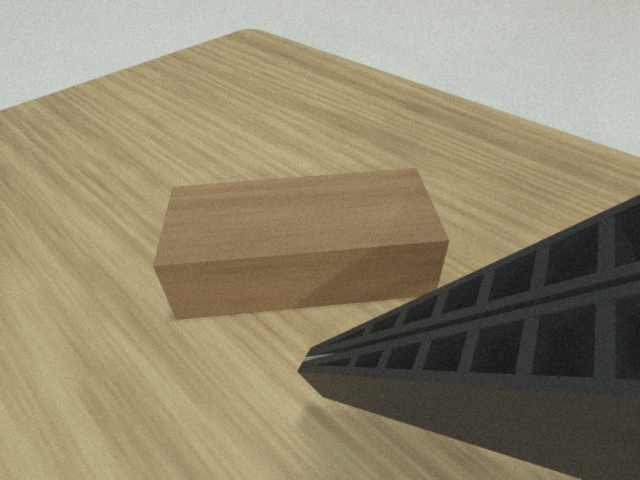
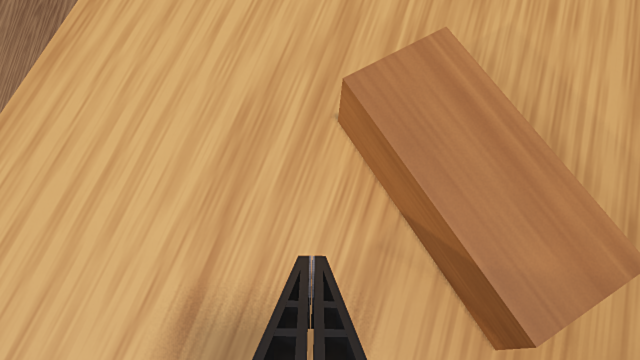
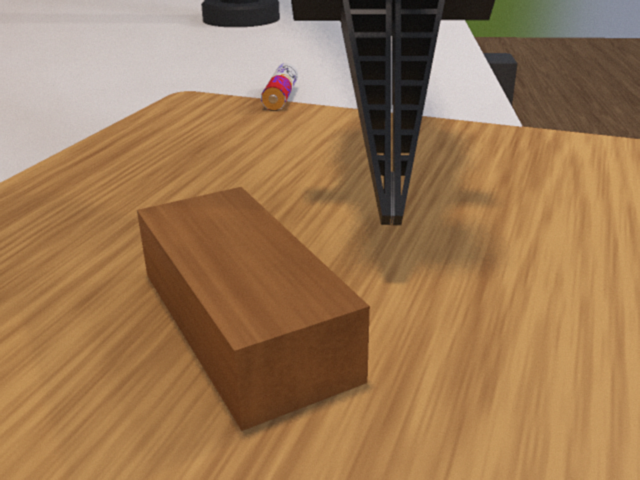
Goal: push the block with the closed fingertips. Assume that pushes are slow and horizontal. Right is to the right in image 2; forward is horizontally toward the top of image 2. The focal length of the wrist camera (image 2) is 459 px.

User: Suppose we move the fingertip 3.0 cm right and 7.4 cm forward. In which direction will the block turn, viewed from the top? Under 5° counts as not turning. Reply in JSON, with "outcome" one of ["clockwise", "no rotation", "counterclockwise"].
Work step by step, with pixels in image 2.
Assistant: The push goes from [311, 270] to [393, 72].
In image 2, it goes mostly up.
The center of mass is at [469, 182]. Projected to the push's height, it's at [480, 170].
The push's line passes left of the center of mass.
Pushing up, left of the center of mass, turns it clockwise.
Answer: {"outcome": "clockwise"}

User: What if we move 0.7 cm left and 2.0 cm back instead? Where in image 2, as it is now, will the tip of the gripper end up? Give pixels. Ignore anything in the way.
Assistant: [286, 339]

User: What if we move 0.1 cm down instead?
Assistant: [311, 270]
